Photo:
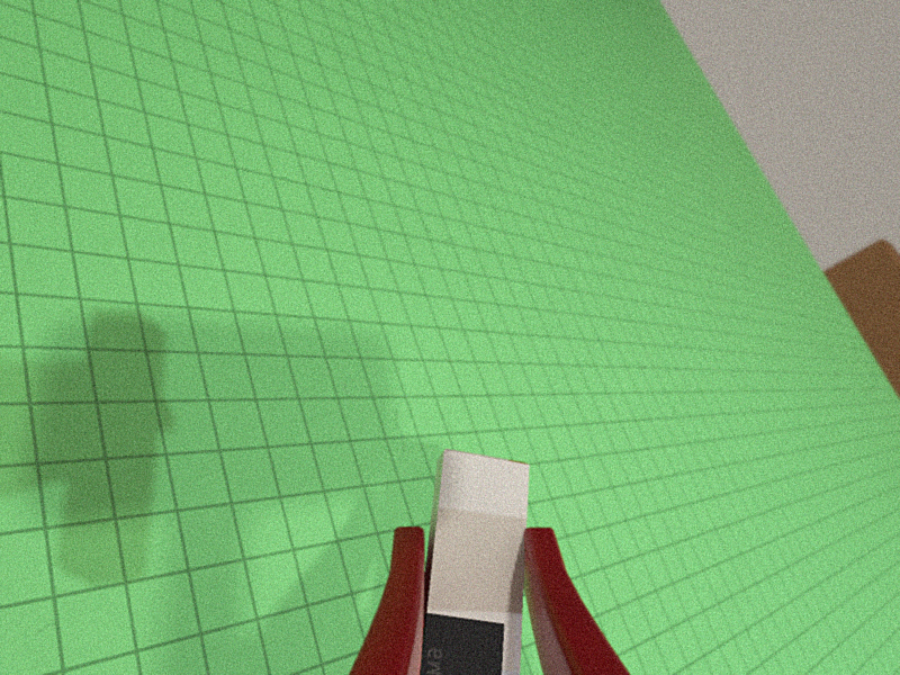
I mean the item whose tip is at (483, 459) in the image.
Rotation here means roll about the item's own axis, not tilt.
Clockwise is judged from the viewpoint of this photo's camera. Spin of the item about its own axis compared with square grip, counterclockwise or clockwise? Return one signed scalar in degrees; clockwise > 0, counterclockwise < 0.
12

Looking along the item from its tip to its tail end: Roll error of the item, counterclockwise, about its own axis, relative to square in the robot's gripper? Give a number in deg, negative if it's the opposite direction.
12

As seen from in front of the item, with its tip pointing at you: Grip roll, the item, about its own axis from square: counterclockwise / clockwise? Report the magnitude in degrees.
12° counterclockwise
